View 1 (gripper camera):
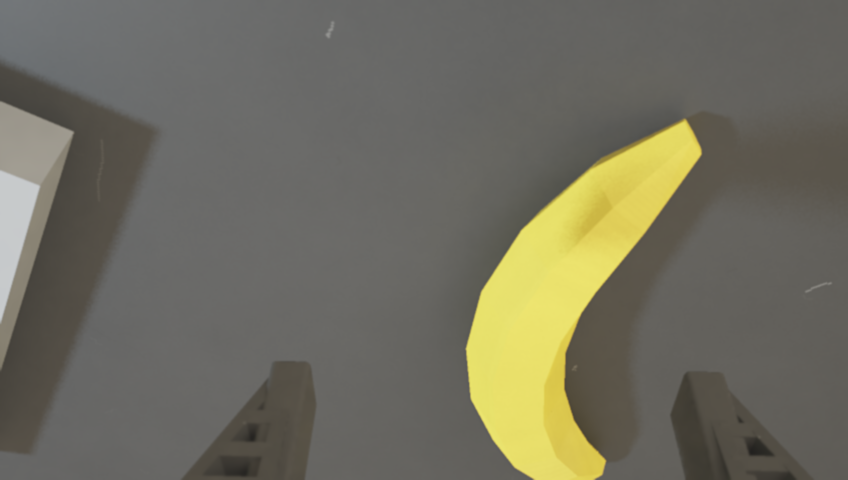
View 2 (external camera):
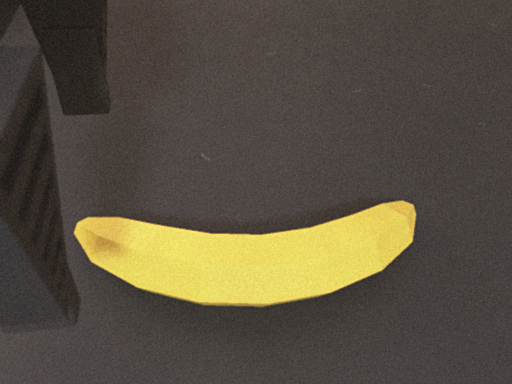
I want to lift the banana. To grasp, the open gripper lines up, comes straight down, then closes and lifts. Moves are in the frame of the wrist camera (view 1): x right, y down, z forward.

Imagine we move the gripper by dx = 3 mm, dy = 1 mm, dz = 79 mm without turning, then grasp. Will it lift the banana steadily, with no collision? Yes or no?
Yes

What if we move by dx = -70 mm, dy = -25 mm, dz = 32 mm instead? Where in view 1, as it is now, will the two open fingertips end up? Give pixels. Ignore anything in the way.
[20, 244] and [315, 251]

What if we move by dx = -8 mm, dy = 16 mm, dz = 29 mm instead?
[295, 434] and [597, 442]
